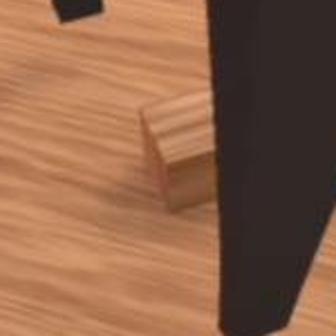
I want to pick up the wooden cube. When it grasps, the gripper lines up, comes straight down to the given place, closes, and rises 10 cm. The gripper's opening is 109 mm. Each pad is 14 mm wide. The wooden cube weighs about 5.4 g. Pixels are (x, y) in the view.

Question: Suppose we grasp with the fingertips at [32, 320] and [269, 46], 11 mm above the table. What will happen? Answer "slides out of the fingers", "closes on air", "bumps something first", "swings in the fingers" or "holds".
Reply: holds
